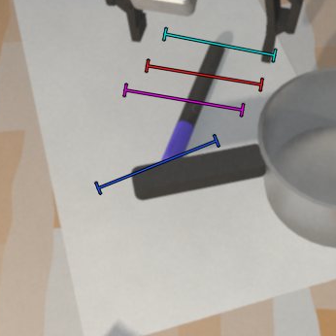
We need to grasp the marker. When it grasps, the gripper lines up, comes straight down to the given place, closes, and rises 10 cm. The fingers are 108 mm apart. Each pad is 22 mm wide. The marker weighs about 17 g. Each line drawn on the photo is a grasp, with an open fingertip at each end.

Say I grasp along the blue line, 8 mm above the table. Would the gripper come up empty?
Yes
